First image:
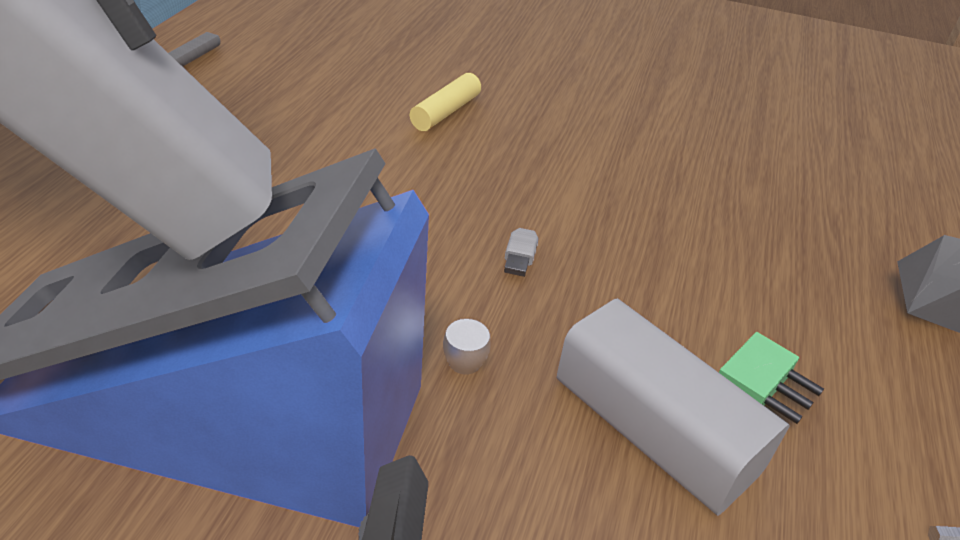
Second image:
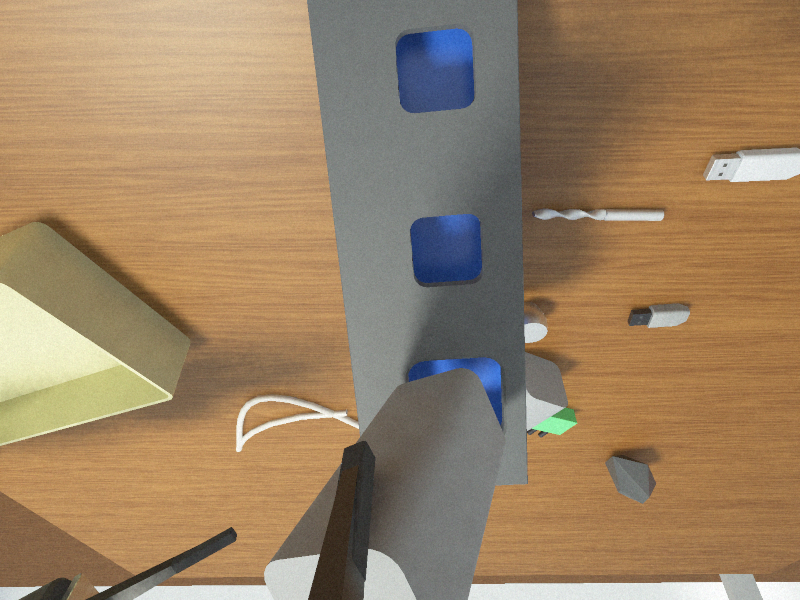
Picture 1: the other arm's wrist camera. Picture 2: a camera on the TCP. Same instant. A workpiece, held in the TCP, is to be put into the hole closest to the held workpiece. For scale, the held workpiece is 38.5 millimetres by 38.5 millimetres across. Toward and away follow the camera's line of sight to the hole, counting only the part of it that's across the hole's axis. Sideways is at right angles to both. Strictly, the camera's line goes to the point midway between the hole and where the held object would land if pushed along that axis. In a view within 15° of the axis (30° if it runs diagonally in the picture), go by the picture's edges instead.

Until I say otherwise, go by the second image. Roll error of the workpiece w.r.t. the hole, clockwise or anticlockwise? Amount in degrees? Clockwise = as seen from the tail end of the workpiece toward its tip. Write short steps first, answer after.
Across its tip, its midline runs from (405, 429) to (492, 408)
Matched to the hole, that would run from (401, 414) to (496, 423)
So it's rolled about 20° anticlockwise
Final answer: anticlockwise, 20°

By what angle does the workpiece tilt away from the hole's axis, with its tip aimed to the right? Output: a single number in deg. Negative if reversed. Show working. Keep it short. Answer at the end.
Tip at (447, 419)
50 mm back along its center line: (409, 500)
If it were straight, that would be at (454, 501)
The difference has a component of 44.9 px to the left
At about 3.26 px/mm, that's 44.9 / 3.26 = 13.8 mm
Its tail end leans asin(13.8 / 50) = 16° that way, so its tip points to the right
Final answer: 16

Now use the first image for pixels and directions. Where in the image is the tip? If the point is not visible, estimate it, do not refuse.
(227, 202)

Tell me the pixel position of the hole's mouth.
(257, 224)

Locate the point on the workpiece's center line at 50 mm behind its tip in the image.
(109, 102)

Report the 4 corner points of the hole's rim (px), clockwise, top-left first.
(242, 207), (319, 178), (274, 244), (191, 271)

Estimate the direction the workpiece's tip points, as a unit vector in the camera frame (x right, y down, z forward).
[0.49, 0.54, 0.69]

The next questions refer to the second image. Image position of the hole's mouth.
(456, 403)

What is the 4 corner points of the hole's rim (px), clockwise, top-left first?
(406, 363), (502, 357), (505, 442), (413, 446)

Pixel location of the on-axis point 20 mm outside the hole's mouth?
(459, 427)

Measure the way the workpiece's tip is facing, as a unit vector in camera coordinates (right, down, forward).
[0.32, -0.30, 0.90]

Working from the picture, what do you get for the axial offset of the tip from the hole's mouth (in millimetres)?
13.4 mm

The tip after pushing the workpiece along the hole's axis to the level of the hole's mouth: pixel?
(446, 403)

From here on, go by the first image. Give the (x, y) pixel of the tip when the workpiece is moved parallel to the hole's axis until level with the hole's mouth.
(251, 231)

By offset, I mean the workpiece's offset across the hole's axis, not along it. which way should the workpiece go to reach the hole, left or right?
right

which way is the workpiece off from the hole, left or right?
left
